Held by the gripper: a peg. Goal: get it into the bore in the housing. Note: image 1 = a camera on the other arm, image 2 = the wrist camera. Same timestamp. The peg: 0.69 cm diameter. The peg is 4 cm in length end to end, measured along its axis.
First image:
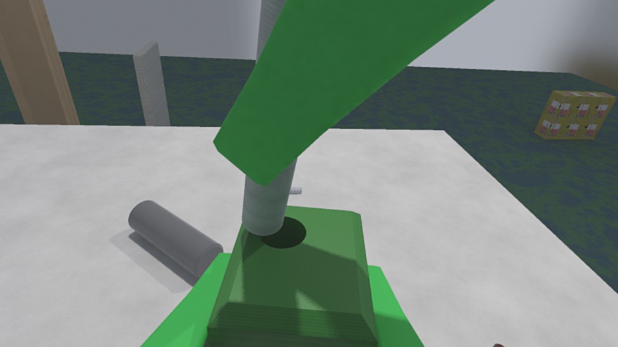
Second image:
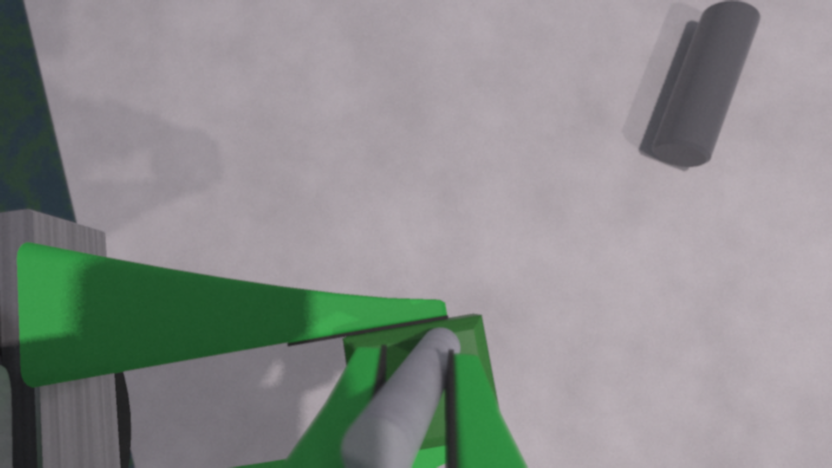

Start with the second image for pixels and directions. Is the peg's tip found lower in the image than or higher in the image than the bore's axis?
Higher
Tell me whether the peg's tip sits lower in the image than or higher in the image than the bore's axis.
Higher
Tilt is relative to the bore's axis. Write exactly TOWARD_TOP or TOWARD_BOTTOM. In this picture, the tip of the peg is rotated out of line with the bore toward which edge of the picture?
TOWARD_TOP
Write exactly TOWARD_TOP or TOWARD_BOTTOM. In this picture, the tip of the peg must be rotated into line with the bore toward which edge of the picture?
TOWARD_BOTTOM
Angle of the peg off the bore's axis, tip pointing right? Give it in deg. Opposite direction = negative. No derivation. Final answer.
11
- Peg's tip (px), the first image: [262, 218]
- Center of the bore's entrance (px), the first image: [281, 231]
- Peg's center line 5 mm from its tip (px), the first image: [265, 198]
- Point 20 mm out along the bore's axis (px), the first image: [286, 118]
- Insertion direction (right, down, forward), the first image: [-0.07, 0.85, 0.51]
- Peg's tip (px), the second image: [440, 347]
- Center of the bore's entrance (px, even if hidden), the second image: [438, 365]
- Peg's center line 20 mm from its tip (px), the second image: [418, 383]
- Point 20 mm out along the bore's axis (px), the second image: [443, 384]
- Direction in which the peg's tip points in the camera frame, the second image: [0.20, -0.01, 0.98]
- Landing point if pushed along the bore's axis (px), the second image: [440, 346]
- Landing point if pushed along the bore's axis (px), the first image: [262, 226]
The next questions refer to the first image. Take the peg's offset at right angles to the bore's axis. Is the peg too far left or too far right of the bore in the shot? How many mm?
Left, 3.2 mm
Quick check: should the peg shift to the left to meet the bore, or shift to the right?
It should shift to the right.
